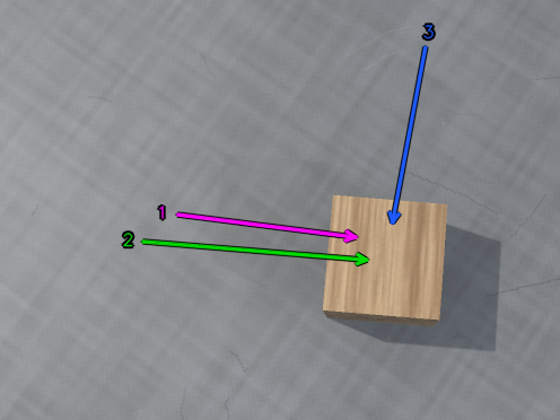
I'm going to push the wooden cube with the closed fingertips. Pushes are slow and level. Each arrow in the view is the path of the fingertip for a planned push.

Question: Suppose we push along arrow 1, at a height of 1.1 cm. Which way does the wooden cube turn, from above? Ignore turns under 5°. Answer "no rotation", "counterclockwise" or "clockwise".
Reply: clockwise
